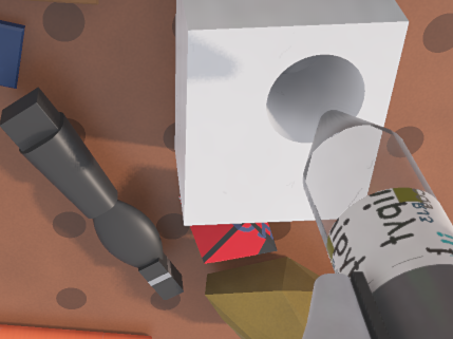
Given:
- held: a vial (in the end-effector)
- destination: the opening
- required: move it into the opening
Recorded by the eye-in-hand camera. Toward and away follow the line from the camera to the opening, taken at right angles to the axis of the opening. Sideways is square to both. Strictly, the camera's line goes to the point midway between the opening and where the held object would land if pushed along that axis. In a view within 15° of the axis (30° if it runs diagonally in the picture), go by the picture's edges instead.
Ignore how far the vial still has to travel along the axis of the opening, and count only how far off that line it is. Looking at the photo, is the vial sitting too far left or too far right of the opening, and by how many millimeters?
Too far right, 2 mm

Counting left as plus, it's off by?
-2 mm

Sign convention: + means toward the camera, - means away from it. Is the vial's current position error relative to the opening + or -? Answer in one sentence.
The error is +.

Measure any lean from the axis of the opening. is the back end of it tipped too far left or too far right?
right

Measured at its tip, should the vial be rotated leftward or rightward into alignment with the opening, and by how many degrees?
Rightward, 2°

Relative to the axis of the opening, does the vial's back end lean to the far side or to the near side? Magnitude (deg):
1 degree to the far side

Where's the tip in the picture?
(331, 120)

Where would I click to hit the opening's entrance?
(315, 100)

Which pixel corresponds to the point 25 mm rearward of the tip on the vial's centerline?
(364, 190)

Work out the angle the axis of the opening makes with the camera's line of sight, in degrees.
33

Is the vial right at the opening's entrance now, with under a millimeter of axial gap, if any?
no

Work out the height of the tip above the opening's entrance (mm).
14

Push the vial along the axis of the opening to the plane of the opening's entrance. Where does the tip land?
(317, 87)
